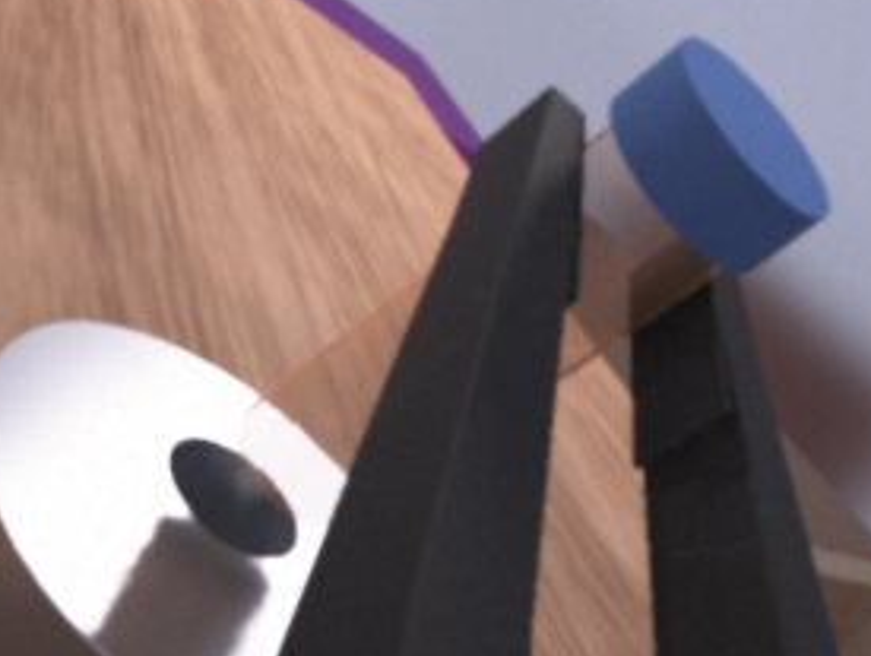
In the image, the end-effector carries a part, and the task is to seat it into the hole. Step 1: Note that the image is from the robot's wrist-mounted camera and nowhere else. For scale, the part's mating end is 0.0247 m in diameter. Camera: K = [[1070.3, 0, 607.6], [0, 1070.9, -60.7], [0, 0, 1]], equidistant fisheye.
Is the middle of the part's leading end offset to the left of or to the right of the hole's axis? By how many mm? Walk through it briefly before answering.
Leading end at (295, 461), hole at (234, 496)
Gap along the axis ≈ 13.3 mm
Pushed straight in, it lands at (251, 507)
Its miss has a component of 19.8 px to the right
Scale that way ≈ 5.82 px/mm
Offset = 19.8 / 5.82 = 3.4 mm
Answer: right, 3.4 mm

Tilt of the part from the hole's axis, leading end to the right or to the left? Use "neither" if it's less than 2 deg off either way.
left

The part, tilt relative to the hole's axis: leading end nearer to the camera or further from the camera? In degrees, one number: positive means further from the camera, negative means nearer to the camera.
+17

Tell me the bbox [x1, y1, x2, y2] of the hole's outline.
[167, 436, 299, 559]

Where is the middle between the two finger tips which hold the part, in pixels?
(608, 198)

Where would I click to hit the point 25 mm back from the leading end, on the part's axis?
(387, 399)

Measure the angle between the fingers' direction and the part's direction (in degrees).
90 deg

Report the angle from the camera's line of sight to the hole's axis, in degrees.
57 deg

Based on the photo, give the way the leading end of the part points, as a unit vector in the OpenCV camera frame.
[-0.73, 0.64, 0.25]

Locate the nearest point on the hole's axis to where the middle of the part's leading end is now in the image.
(278, 450)

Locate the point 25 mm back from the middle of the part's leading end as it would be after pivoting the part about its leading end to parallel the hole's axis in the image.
(385, 365)

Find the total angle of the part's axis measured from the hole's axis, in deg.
19 deg
